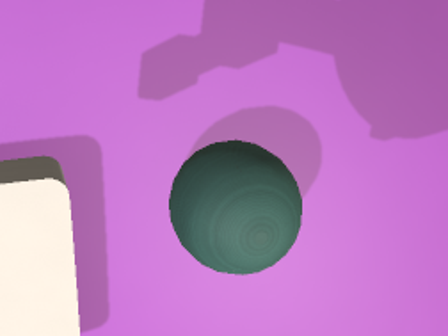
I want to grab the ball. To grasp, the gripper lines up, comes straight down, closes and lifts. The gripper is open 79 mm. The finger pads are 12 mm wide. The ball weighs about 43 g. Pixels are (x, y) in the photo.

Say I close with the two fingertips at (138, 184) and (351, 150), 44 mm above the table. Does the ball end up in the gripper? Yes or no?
No
